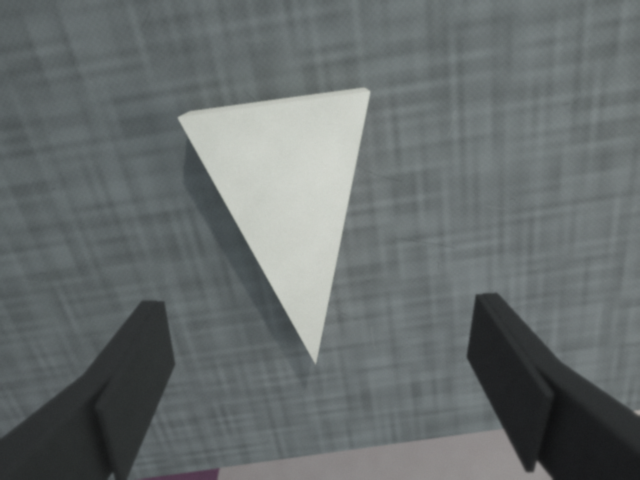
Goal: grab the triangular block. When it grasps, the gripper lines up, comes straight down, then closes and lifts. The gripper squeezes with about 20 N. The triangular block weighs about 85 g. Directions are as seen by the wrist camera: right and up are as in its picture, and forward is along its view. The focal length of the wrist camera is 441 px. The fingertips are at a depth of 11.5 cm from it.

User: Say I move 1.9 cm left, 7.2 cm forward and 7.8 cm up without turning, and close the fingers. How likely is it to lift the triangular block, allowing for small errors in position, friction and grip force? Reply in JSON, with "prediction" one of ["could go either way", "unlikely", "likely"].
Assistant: {"prediction": "could go either way"}
